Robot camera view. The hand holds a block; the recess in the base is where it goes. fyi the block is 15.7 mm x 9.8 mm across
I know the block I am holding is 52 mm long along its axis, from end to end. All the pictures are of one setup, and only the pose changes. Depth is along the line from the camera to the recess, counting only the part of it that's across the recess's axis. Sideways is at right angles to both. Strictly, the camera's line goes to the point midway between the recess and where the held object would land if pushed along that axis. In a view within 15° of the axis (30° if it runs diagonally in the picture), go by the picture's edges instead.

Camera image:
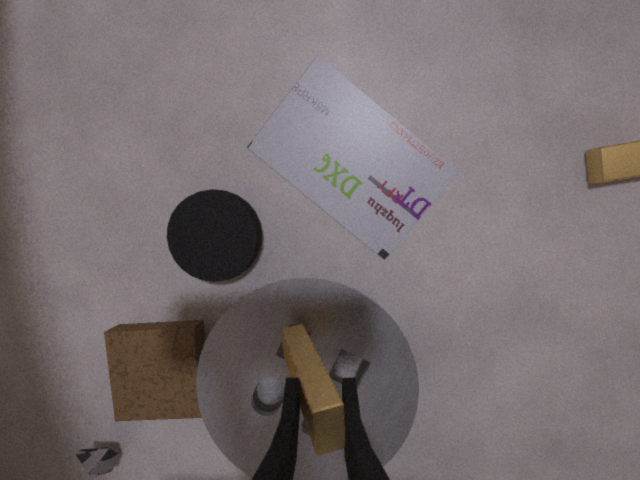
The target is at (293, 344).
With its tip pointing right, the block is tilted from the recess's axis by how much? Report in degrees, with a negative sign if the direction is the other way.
-19.7
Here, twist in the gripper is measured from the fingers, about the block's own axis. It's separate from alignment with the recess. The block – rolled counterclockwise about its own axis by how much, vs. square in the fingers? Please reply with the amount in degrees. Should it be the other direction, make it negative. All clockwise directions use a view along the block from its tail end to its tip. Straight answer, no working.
5.5
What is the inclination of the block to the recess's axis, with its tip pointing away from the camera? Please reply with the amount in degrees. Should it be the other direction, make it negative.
-2.4
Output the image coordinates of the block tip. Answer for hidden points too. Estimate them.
(294, 342)
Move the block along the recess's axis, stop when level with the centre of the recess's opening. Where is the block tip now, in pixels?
(296, 334)

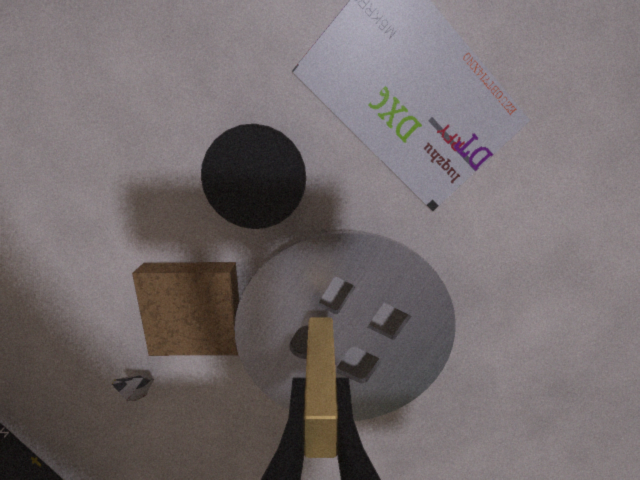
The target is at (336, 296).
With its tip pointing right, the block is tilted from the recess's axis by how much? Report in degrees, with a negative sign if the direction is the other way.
0.0
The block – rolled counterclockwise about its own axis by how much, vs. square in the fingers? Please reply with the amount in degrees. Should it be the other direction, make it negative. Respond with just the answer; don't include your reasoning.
0.0
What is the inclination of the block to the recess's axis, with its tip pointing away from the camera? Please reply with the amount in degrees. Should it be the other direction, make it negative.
0.0
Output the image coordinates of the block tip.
(320, 333)
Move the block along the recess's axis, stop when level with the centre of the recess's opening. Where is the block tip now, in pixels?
(320, 317)

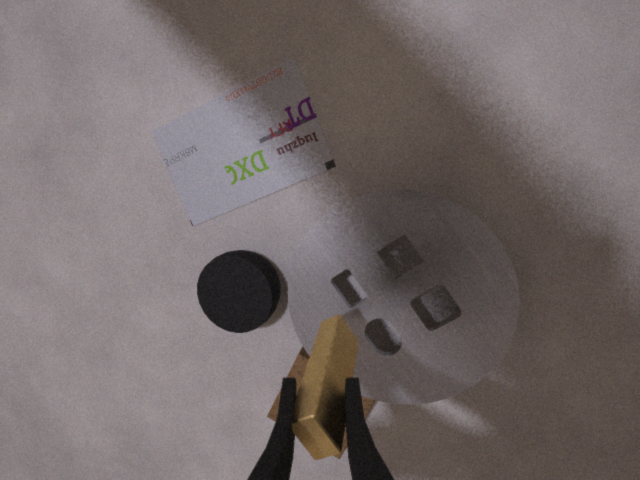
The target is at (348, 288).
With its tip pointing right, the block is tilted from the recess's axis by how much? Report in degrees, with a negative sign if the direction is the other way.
-5.3
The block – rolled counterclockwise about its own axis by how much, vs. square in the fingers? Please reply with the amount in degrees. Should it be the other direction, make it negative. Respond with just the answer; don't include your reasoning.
32.6
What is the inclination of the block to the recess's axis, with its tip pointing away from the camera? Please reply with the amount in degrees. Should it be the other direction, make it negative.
-8.9
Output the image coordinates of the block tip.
(339, 331)
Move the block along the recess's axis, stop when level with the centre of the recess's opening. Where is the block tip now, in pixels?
(346, 314)

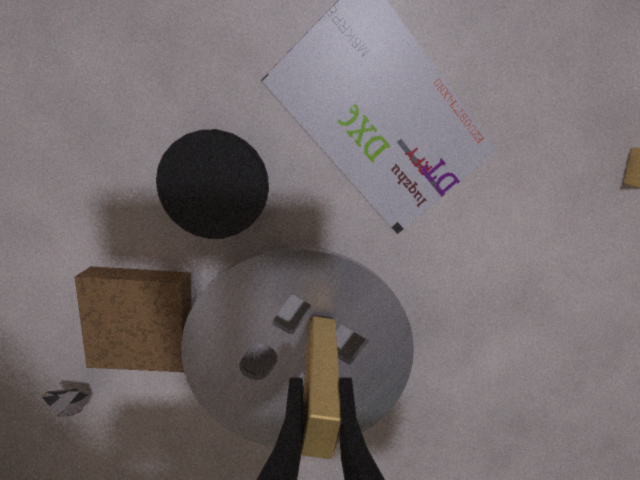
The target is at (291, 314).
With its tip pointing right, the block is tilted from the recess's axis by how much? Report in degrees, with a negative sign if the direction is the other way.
1.5
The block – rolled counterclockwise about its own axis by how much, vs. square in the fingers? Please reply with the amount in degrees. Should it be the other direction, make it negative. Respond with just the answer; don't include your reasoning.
-9.7
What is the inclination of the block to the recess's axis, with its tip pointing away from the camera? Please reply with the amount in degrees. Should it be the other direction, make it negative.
-2.8
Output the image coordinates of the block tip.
(320, 333)
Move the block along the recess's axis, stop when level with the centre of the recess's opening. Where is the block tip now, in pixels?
(320, 329)

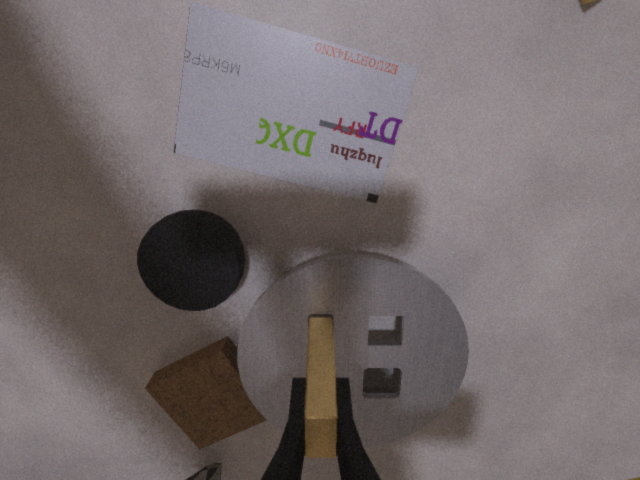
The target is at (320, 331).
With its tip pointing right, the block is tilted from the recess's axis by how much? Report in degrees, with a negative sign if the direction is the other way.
0.0
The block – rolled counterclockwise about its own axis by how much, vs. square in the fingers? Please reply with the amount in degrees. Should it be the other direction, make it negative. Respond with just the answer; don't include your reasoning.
0.0
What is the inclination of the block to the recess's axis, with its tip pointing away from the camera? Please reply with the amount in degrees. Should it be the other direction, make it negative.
0.0
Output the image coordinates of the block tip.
(320, 333)
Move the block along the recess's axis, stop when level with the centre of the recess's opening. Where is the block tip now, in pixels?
(320, 331)

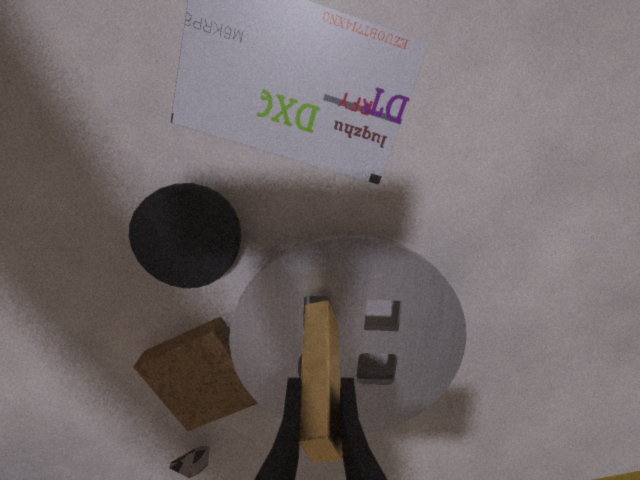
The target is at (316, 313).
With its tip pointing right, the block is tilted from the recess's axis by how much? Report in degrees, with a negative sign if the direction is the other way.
0.5
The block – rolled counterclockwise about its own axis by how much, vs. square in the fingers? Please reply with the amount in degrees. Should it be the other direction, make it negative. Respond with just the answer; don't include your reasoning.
16.3
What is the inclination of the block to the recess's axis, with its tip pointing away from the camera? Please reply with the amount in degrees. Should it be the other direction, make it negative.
-16.5
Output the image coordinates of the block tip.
(322, 314)
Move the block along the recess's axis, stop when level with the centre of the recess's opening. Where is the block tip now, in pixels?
(322, 311)

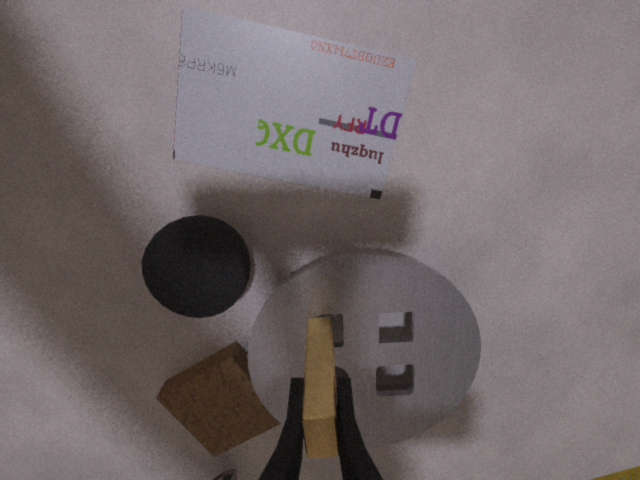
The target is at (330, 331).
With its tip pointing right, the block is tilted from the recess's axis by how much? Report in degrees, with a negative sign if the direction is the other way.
1.1
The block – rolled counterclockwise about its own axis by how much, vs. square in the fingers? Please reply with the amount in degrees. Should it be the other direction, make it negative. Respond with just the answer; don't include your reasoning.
5.6
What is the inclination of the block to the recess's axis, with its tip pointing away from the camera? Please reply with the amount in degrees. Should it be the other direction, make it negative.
0.0
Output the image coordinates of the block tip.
(320, 333)
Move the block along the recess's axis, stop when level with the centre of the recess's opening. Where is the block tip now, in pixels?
(320, 333)

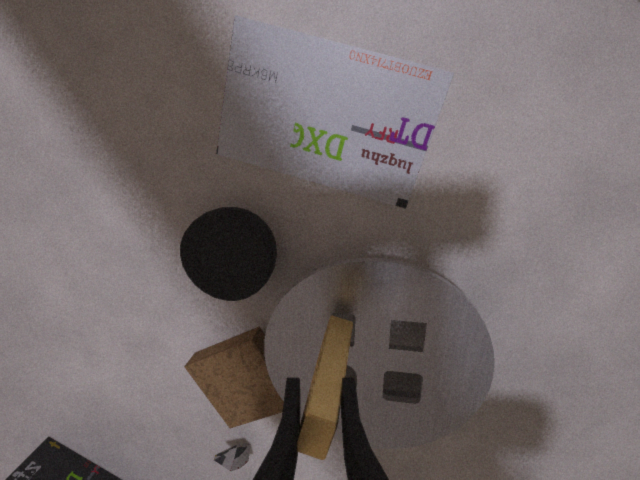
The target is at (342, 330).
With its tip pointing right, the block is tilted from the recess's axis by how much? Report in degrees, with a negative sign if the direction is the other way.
0.1
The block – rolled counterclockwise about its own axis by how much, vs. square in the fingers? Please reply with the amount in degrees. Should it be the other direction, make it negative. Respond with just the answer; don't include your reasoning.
-14.2
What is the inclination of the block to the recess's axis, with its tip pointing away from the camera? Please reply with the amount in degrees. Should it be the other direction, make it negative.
0.0
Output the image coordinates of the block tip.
(337, 333)
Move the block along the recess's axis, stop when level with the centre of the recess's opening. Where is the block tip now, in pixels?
(339, 324)
